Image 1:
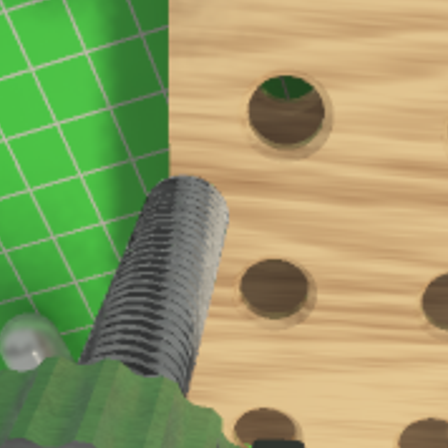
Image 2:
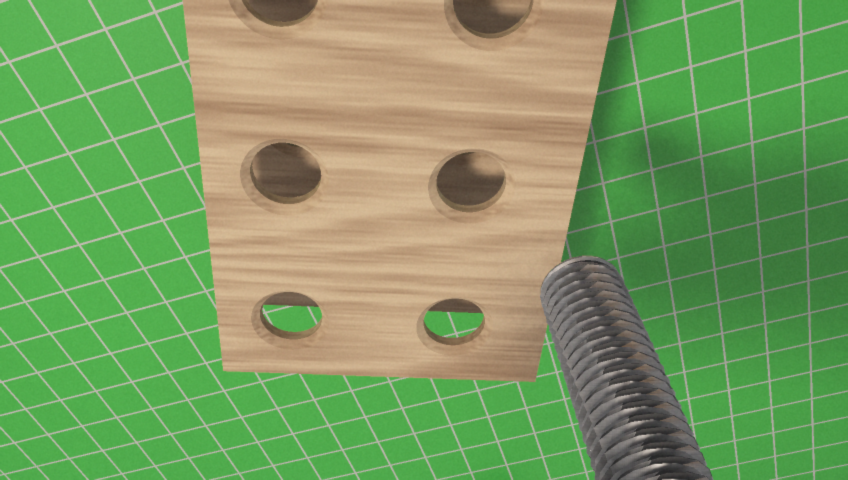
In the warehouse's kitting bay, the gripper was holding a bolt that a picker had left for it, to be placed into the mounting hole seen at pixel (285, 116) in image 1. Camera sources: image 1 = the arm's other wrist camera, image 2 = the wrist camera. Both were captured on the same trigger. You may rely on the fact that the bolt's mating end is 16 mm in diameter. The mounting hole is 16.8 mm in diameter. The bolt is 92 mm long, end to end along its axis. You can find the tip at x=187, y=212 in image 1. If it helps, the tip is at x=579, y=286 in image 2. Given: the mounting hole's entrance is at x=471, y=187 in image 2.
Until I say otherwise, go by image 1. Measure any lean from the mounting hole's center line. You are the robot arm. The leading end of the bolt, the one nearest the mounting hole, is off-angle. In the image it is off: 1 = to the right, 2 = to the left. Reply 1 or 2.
1

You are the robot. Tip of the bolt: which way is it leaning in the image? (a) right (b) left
a

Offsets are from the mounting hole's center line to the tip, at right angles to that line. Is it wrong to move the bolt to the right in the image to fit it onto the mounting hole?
No

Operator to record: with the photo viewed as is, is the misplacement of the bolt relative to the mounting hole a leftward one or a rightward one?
Leftward

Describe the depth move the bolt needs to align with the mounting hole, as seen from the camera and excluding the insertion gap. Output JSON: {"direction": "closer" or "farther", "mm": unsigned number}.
{"direction": "closer", "mm": 5}

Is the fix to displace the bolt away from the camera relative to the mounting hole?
No
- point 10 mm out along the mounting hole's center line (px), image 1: x=285, y=134
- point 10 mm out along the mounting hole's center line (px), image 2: x=475, y=209
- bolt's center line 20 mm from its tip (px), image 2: x=607, y=360
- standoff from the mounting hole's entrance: 42 mm
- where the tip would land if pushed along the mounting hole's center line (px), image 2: x=545, y=176
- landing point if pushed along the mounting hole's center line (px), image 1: x=206, y=128
